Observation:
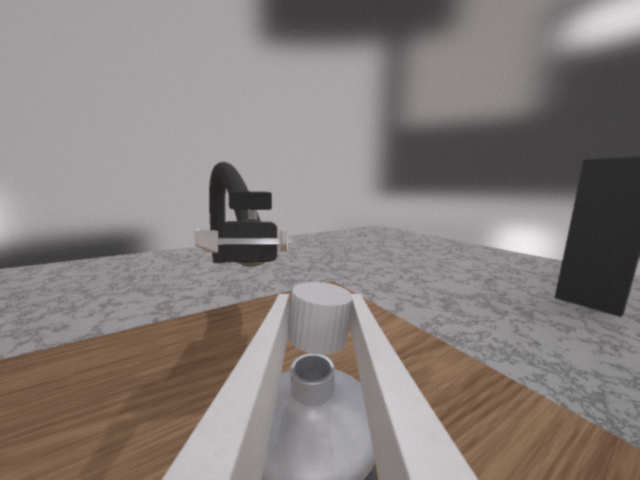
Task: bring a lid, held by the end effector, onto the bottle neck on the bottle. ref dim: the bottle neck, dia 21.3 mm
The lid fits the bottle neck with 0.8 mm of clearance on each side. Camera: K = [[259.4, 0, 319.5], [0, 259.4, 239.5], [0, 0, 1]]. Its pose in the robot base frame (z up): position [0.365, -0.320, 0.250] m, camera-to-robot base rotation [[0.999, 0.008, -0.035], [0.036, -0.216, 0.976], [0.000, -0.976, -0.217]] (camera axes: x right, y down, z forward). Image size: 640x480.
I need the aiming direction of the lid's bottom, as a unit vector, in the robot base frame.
[-0.12, -0.05, -0.99]
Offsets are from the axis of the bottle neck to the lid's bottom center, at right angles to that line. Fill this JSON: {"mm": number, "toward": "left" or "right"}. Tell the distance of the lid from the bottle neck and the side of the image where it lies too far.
{"mm": 2.2, "toward": "right"}
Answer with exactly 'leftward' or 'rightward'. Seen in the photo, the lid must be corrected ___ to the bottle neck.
leftward
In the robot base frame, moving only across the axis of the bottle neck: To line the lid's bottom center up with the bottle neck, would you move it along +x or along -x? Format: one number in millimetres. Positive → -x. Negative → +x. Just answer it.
2.1
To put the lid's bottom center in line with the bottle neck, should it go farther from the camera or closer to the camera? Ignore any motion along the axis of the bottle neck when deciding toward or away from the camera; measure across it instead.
closer
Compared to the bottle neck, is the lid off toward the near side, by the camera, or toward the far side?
Toward the far side, 1.7 mm.
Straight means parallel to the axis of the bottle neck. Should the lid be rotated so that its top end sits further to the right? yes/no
no
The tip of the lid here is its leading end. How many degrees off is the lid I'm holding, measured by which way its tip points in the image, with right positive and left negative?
-7.0°
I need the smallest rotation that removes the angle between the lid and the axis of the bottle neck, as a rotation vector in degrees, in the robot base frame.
[3, -7, 0]
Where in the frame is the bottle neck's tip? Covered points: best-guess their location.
(312,367)
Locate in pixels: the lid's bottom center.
(316,336)
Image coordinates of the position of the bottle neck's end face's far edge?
(312,353)
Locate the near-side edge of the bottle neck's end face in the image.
(312,383)
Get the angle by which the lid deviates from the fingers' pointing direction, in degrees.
93.2 degrees
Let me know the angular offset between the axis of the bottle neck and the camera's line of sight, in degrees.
51.4 degrees
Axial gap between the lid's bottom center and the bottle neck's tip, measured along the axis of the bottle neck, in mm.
15.2 mm
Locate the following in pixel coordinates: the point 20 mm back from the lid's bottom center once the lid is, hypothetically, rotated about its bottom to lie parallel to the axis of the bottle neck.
(316,297)
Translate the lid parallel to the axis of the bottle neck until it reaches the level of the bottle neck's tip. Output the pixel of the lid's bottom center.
(317,364)
